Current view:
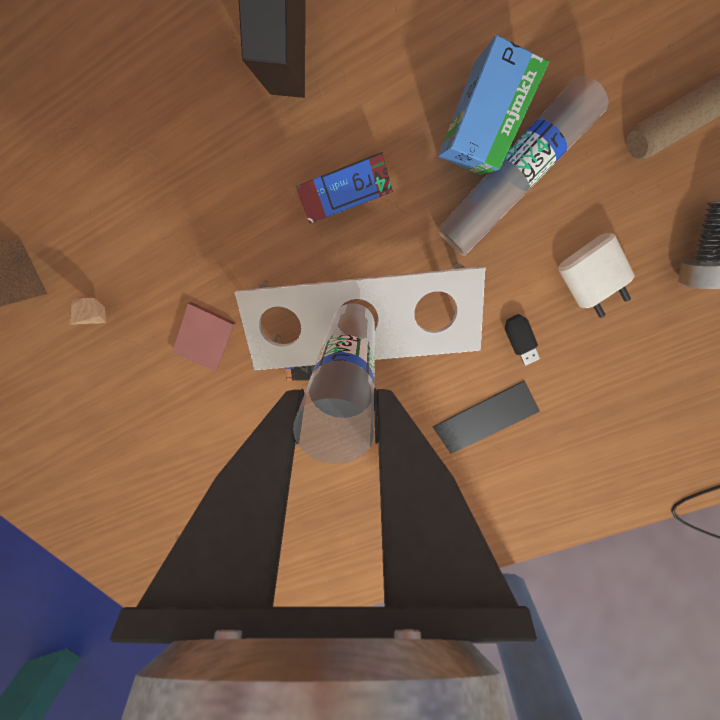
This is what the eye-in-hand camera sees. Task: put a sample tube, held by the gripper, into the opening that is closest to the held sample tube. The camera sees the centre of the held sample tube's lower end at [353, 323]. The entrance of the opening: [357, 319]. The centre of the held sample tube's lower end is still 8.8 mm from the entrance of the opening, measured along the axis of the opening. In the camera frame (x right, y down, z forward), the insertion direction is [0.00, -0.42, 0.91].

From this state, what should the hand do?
Move the sample tube 2.2 mm to the right. Then slide it straight in.
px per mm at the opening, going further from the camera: 1.5
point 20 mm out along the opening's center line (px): [356, 330]
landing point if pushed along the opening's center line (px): [353, 319]
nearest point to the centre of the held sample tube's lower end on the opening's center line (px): [356, 324]
